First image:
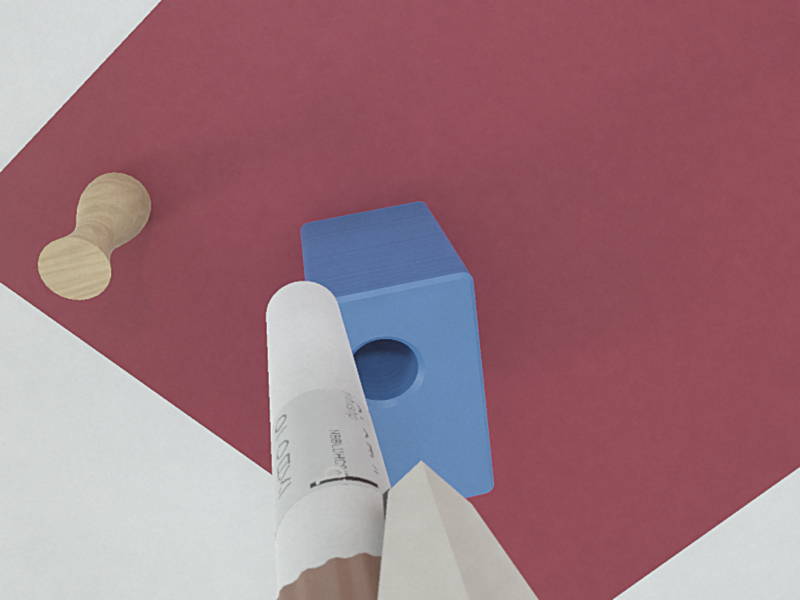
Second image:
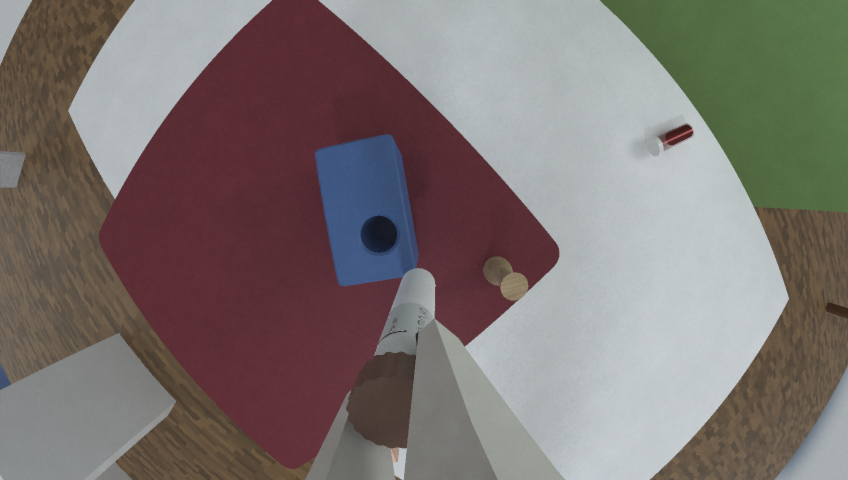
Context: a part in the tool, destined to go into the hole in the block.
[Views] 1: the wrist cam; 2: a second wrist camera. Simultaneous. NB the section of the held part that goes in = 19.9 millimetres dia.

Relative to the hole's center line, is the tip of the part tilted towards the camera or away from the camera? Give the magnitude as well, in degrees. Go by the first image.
away, 3 deg
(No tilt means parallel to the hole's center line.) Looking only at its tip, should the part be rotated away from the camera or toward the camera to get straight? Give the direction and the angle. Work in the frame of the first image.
Toward the camera, 3°
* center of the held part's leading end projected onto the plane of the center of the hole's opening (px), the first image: (301, 296)
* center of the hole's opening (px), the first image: (383, 373)
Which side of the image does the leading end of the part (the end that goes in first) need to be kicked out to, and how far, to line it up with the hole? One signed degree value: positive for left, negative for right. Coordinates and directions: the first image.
-2°
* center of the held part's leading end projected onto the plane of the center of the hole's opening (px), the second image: (418, 280)
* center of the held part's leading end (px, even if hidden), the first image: (303, 313)
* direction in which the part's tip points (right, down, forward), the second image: [0.04, -0.16, 0.99]
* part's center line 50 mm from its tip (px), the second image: (412, 316)
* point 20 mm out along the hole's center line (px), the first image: (393, 410)
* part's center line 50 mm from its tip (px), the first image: (318, 407)
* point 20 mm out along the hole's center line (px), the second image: (373, 237)
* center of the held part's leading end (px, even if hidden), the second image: (418, 284)
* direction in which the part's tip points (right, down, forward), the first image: [-0.19, -0.38, 0.91]
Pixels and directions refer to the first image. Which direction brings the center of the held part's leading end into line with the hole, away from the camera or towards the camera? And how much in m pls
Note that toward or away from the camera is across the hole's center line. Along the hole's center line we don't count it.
away, 0.032 m
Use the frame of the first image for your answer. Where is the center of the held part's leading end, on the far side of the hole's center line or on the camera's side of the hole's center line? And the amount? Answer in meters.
camera's side, 0.032 m
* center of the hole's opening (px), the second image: (378, 234)
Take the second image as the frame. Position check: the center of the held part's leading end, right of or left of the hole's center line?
right
